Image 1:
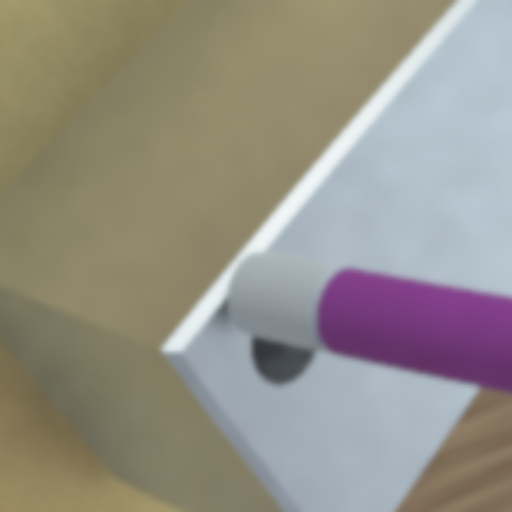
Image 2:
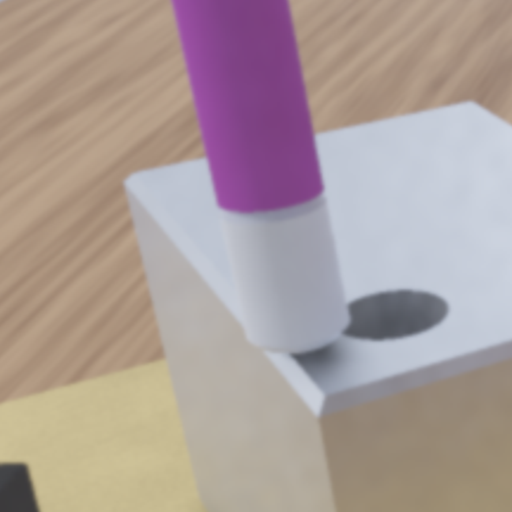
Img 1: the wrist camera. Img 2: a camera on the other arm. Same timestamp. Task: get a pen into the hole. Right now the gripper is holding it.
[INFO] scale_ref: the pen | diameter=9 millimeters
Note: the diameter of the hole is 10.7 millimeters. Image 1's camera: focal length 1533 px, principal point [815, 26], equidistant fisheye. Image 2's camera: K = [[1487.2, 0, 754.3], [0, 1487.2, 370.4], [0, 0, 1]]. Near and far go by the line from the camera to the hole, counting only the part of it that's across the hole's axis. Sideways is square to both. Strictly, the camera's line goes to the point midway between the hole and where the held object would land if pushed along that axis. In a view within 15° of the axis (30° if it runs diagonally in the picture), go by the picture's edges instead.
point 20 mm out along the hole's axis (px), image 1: [422, 382]
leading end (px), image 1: [249, 291]
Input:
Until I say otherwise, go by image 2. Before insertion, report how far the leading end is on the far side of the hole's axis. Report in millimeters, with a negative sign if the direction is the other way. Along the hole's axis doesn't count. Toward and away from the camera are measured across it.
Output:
-3.3
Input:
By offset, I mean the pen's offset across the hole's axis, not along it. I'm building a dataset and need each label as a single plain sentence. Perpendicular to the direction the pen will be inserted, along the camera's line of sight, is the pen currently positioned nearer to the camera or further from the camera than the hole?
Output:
It is positioned nearer to the camera.
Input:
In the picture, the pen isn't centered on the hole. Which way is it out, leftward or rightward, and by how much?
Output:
Leftward, 8.3 mm
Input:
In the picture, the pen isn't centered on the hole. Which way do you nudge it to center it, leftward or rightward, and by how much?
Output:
Rightward, 8.3 mm
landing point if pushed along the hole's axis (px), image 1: [246, 290]
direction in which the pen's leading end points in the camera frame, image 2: [0.06, 0.91, 0.42]
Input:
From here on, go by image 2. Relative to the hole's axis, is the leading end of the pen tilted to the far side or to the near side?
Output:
near side
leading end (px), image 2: [300, 337]
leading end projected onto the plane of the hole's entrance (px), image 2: [301, 343]
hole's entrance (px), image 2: [391, 314]
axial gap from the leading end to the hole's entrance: 0.6 mm
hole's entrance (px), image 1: [286, 338]
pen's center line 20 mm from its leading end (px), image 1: [396, 322]
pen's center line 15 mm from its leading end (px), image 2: [267, 177]
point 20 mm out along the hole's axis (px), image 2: [360, 109]
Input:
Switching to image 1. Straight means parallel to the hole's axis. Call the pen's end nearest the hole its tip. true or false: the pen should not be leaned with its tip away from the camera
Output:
false
